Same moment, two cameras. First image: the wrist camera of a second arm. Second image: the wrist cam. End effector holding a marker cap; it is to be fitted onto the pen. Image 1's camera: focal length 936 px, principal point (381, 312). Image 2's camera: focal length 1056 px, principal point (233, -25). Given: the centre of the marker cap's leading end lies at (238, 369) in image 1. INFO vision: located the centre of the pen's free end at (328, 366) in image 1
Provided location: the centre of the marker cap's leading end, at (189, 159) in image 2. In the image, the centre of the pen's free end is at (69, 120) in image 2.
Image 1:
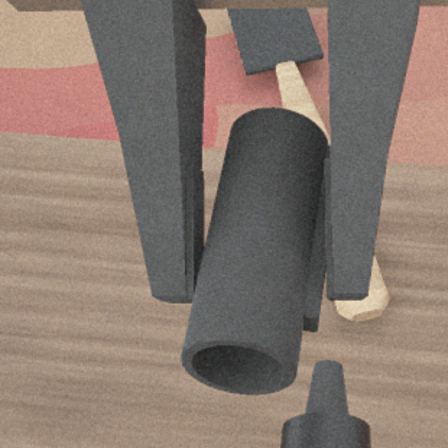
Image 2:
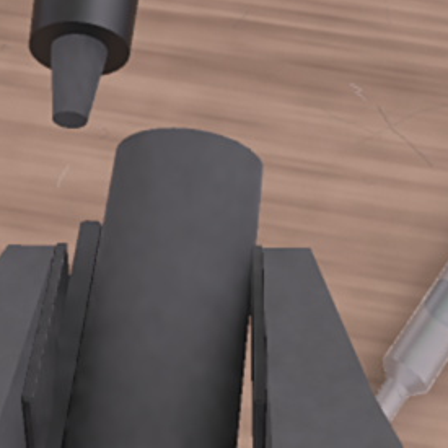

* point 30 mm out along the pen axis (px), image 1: (333, 200)
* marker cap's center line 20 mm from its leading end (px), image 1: (257, 263)
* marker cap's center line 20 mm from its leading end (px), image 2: (167, 324)
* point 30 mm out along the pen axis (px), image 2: (34, 377)
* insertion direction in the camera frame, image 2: [0.03, -0.79, 0.61]
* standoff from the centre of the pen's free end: 2.0 mm
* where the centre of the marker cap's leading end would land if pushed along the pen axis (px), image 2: (190, 144)
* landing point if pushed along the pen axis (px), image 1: (237, 380)

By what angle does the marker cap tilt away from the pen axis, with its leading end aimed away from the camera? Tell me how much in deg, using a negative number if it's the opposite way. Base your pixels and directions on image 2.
-4

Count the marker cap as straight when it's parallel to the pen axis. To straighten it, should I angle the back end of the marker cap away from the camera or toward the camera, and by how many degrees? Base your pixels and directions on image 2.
Toward the camera, 4 degrees

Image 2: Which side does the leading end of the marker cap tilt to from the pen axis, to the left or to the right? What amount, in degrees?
4 deg right

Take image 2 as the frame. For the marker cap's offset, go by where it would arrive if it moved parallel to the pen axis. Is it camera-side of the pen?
No.

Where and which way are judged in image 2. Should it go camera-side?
Yes.

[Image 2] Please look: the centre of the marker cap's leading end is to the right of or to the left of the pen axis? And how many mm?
14.8 mm right

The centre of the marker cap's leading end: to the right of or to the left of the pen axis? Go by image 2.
right

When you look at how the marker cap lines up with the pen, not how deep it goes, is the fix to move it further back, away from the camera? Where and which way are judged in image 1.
No

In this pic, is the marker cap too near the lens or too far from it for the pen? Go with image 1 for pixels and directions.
Too far
